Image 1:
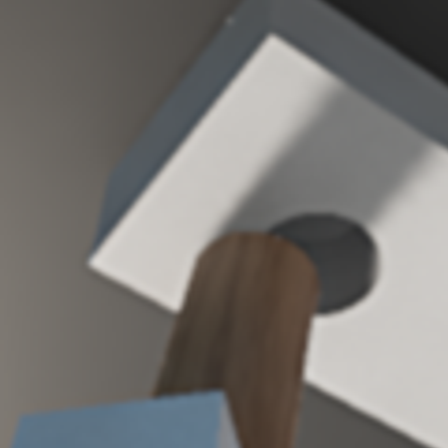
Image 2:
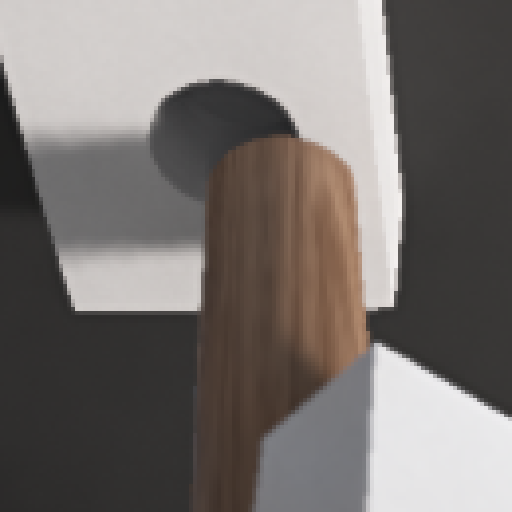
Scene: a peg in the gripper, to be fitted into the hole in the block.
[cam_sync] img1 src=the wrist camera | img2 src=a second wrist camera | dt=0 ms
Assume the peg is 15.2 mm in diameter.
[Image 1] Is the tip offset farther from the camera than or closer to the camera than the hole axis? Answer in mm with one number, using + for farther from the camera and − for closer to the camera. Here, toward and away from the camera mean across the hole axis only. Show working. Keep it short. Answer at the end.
Image 1: tip at (254, 282), hole at (316, 266)
Image 2: tip at (281, 194), hole at (224, 146)
Let g be the gap along the axis, d the offset away from image 1's camera, and s the offset to the right in image 1
s ≈ -7.3 mm
In image 1 it looks 1.3 mm out along the axis: 0.61 g + 0.79 d + 0.04 s = 1.3
In image 2 it looks 3.1 mm out along the axis: 0.59 g - 0.7 d - 0.4 s = 3.1
Solving: g = 1.4 mm, d = 0.9 mm
Answer: 0.9
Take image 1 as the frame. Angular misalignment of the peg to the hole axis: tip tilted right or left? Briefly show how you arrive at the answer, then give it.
Tip at (254, 282)
10 mm back along its center line: (241, 340)
If it were straight, that would be at (254, 339)
The difference has a component of 13.8 px left
At about 9.1 px/mm, that's 13.8 / 9.1 = 1.5 mm
Its rear end leans asin(1.5 / 10) = 9° that way, so its tip points right
Answer: Right
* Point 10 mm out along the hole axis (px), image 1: (320, 322)
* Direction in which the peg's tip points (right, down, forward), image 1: [0.11, -0.56, 0.82]
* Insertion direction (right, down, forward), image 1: [-0.04, -0.54, 0.84]
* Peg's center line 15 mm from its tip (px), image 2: (282, 302)
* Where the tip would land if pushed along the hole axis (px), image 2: (283, 186)
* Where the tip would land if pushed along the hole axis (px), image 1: (254, 275)
